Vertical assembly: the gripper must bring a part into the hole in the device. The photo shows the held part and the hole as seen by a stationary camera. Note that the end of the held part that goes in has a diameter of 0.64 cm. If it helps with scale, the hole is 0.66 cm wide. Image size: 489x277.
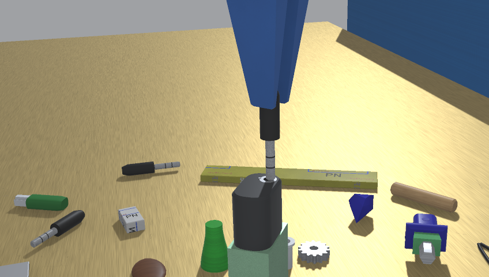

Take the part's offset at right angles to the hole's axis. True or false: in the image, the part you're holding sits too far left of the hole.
False

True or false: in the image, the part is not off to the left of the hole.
True

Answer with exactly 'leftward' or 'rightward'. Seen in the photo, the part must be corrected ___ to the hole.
leftward
